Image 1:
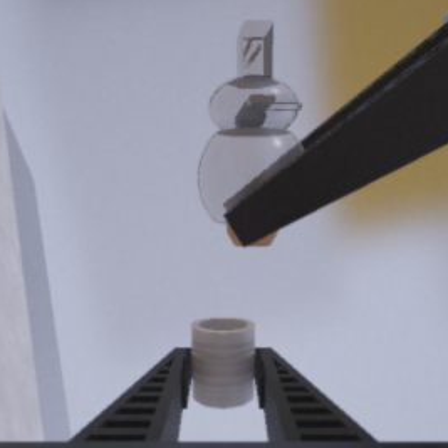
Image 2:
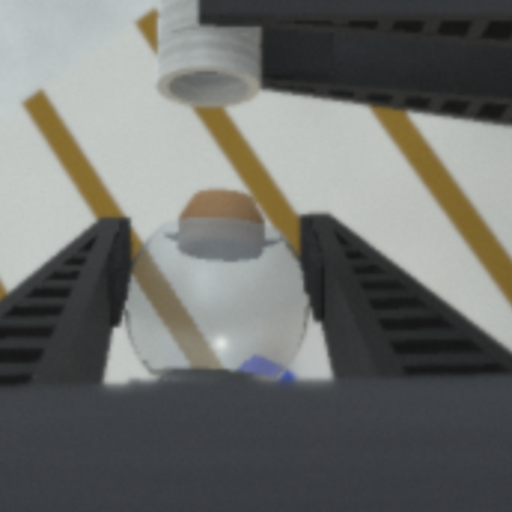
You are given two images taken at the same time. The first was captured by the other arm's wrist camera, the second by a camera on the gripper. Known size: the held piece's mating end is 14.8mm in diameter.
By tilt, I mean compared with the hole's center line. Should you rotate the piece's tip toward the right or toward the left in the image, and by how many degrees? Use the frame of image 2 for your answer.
Toward the left, 2.7°
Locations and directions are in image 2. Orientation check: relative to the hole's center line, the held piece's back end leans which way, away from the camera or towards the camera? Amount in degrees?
0.2° away
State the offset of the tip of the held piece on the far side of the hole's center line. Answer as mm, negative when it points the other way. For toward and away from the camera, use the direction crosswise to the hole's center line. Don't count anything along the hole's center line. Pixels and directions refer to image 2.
-8.4
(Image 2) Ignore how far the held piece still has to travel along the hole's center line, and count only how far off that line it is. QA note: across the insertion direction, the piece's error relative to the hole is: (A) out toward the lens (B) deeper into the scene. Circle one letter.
A
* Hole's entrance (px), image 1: (223, 324)
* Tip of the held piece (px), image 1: (252, 245)
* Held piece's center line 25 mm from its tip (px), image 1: (253, 154)
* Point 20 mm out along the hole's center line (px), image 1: (223, 258)
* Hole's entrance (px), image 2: (208, 88)
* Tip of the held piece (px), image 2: (223, 198)
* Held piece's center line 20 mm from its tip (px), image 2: (216, 312)
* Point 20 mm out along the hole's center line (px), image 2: (206, 190)
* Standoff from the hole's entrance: 24.1 mm
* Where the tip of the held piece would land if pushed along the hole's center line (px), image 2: (225, 69)
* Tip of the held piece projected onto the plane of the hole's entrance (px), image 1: (251, 326)
